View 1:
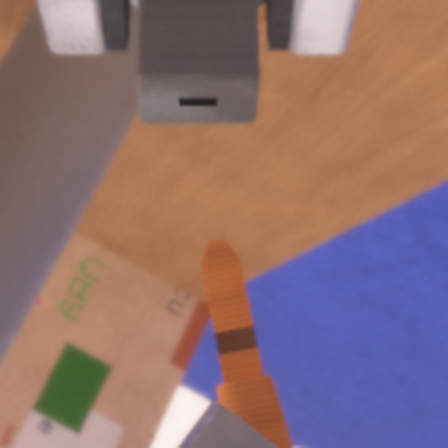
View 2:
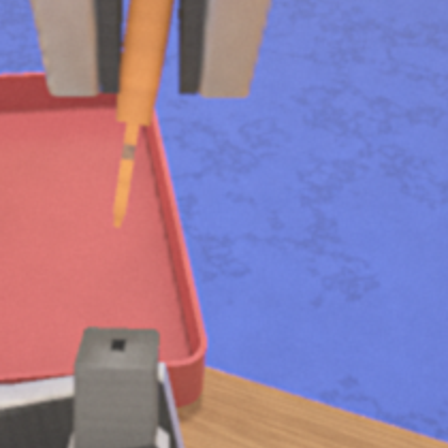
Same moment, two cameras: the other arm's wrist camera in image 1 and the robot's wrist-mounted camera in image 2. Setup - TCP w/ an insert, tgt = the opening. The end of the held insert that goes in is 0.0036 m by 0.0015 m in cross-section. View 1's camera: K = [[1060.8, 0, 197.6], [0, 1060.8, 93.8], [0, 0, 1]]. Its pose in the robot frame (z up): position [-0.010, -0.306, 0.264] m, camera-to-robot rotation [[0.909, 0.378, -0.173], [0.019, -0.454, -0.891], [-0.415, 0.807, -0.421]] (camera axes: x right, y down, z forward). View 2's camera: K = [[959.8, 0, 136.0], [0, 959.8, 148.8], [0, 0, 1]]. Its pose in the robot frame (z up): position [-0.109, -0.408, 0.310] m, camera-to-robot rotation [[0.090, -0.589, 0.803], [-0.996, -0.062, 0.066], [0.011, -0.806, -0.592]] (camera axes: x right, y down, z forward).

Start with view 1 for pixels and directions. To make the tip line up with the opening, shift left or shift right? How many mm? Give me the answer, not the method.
1.7 mm left
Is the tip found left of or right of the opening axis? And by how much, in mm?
1.7 mm right
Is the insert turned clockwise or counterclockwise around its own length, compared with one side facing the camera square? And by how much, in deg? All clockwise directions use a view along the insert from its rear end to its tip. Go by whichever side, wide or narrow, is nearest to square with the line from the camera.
Unclear from this view: probably between 16° clockwise and 13° counterclockwise. A closer look or another angle would help.
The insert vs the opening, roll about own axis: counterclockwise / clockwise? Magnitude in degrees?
2° counterclockwise
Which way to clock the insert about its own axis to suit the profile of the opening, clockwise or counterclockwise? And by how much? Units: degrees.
2° clockwise
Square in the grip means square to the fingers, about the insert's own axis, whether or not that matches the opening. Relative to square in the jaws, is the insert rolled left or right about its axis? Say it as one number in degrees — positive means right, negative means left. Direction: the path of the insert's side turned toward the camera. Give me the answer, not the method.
-1
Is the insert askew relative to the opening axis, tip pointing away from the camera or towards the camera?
towards
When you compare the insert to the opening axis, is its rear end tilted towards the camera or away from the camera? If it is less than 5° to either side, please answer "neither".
away
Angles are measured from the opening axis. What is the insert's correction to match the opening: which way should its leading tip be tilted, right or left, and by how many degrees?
Right, 11 degrees
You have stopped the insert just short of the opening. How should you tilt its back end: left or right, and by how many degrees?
Left, 11°
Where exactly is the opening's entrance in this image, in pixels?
(198,102)
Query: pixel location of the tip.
(216,241)
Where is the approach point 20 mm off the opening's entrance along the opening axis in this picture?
(198,297)
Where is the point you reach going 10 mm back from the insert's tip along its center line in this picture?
(237,349)
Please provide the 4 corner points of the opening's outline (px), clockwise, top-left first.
(178,97), (217,97), (217,106), (178,106)
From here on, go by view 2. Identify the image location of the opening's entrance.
(118,345)
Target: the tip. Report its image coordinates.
(117,226)
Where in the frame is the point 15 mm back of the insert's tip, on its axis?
(135,105)
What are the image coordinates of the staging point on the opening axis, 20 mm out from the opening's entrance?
(120,188)
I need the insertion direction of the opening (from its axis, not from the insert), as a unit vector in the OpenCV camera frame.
[-0.01, 0.98, 0.20]
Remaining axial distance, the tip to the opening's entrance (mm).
14.8 mm
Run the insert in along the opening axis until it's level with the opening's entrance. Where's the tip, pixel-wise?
(116,339)
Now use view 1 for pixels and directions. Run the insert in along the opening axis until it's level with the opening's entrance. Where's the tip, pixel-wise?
(215,100)
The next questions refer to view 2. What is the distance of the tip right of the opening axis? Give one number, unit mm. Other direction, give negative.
-0.3
